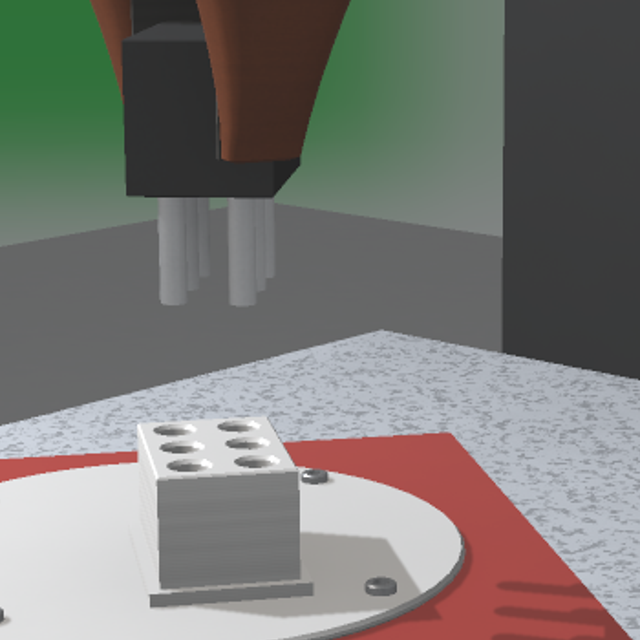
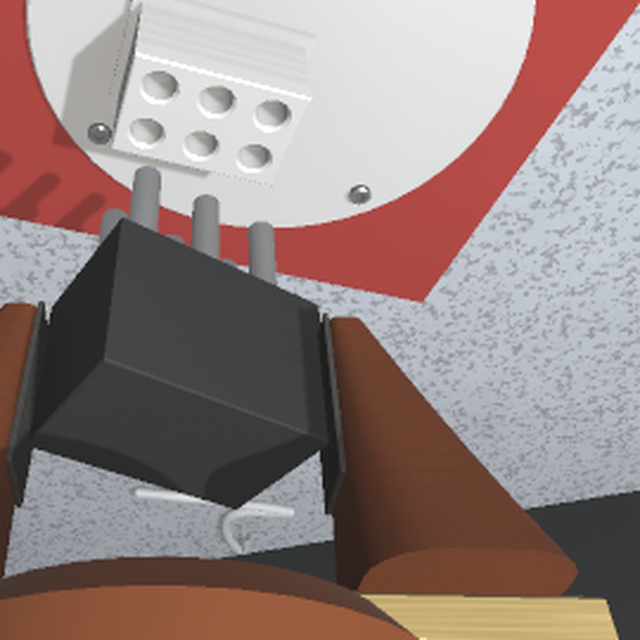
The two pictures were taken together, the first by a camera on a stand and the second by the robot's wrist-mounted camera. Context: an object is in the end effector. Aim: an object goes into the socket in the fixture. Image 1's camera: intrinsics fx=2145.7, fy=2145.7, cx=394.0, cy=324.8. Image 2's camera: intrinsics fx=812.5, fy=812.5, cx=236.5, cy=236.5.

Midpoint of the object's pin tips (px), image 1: (219, 288)
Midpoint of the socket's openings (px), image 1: (215, 445)
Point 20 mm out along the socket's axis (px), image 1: (212, 338)
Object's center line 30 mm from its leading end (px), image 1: (216, 120)
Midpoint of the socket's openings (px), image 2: (208, 125)
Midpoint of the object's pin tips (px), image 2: (188, 224)
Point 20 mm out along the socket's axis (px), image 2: (207, 188)
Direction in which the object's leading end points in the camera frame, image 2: [-0.01, -0.71, 0.71]
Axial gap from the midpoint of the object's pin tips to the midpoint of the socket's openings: 29.7 mm
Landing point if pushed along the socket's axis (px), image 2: (193, 125)
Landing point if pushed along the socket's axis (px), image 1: (223, 449)
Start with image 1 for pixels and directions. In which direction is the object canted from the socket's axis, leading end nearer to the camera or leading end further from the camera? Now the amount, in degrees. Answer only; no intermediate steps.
0.0 deg
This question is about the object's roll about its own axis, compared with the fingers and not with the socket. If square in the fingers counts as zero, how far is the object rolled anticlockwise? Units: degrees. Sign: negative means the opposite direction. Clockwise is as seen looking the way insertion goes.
-29.3
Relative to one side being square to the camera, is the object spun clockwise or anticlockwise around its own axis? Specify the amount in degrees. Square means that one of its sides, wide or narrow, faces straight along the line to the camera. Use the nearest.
Clockwise, 9.4 deg
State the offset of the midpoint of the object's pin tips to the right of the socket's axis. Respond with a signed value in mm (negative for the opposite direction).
1.5
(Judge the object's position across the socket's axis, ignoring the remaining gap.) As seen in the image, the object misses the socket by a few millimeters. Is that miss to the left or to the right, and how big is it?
To the right, 1.5 mm
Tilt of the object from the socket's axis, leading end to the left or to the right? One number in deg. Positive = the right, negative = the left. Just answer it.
0.0
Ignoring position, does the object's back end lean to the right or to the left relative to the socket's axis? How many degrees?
0.0 deg
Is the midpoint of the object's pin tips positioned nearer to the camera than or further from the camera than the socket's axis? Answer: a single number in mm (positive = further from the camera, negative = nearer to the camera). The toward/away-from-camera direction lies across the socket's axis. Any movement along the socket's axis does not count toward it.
-2.9
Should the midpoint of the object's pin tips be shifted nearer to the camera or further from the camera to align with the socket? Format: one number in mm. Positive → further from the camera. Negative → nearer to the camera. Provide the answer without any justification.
2.9
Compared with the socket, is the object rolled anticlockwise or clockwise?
Clockwise
